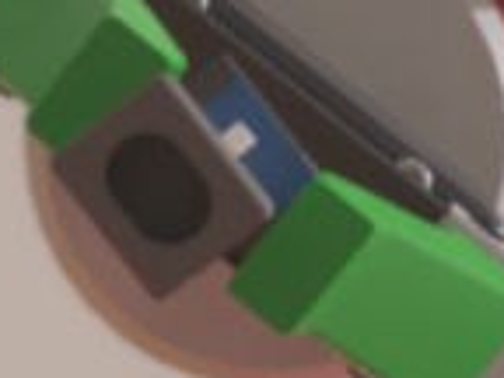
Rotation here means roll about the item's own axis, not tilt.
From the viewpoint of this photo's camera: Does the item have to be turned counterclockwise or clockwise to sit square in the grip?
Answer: Counterclockwise

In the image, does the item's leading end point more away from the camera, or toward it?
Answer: Toward
